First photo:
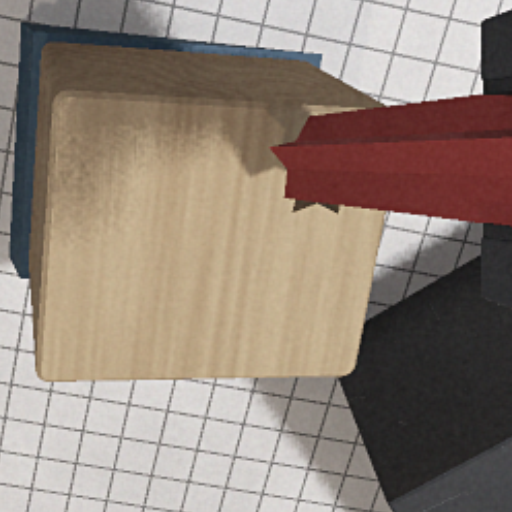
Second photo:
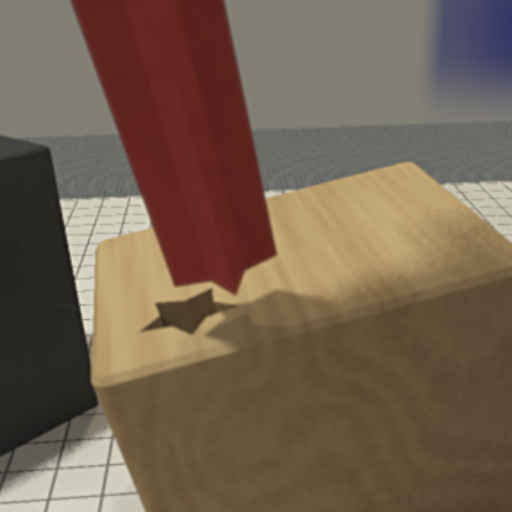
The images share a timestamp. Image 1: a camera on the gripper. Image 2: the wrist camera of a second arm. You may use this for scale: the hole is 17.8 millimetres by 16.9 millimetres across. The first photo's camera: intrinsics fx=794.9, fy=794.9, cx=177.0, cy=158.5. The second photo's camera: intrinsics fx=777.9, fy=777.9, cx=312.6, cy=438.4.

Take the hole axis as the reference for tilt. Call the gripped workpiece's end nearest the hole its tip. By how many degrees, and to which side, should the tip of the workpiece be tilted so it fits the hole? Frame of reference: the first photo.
3° to the right

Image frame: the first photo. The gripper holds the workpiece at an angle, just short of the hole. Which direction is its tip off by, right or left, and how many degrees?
Left, 3 degrees

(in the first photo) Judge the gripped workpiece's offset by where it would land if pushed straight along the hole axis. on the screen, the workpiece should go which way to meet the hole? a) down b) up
a

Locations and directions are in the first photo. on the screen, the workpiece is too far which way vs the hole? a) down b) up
b

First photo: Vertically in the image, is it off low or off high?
High

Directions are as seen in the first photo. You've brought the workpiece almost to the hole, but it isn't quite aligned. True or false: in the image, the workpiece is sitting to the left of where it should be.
True

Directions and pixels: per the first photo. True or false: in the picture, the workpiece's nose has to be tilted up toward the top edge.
True
